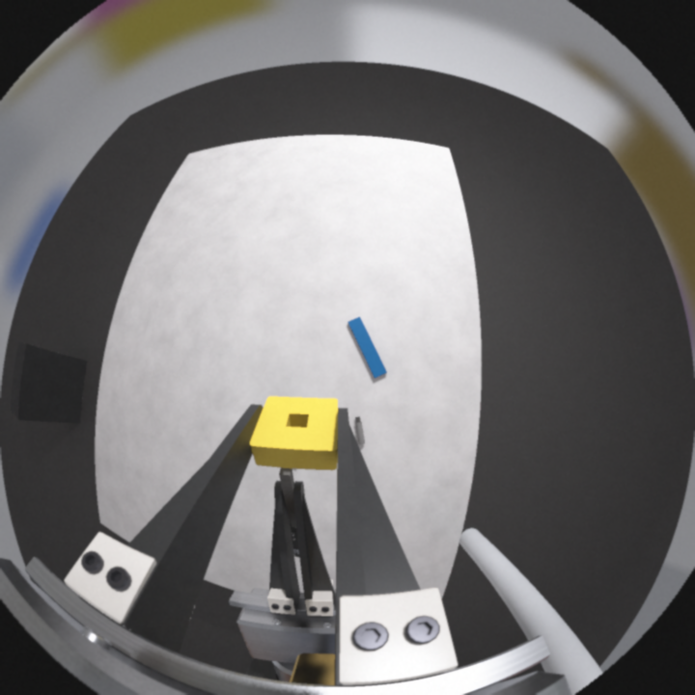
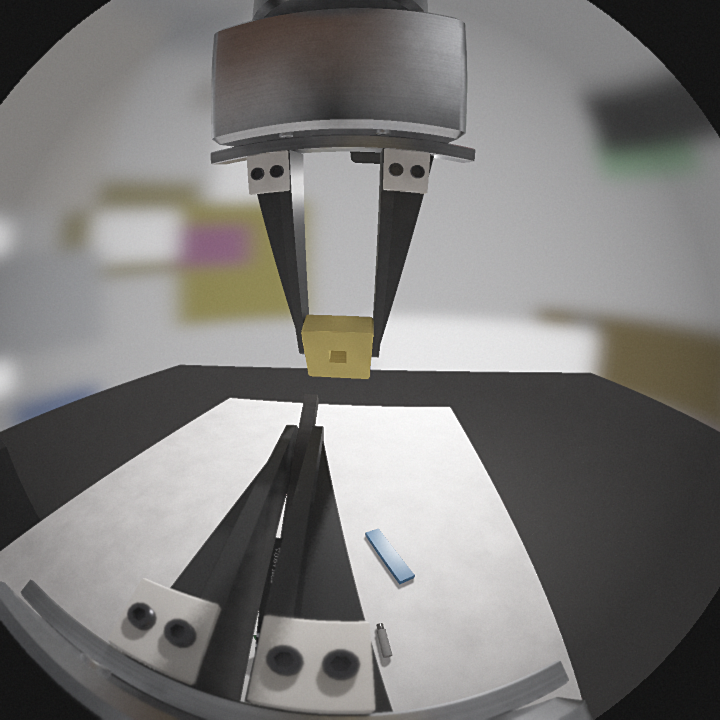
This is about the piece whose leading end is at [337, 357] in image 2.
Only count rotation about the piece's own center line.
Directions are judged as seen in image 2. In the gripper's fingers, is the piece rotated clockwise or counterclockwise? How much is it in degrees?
0°
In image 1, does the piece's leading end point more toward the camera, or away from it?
away
